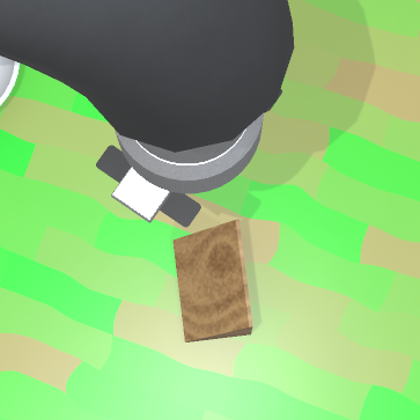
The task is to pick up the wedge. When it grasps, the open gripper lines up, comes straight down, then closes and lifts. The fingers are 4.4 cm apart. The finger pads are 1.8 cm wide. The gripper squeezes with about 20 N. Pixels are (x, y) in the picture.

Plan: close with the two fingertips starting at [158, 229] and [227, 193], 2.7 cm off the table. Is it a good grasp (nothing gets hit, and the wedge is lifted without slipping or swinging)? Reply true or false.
false
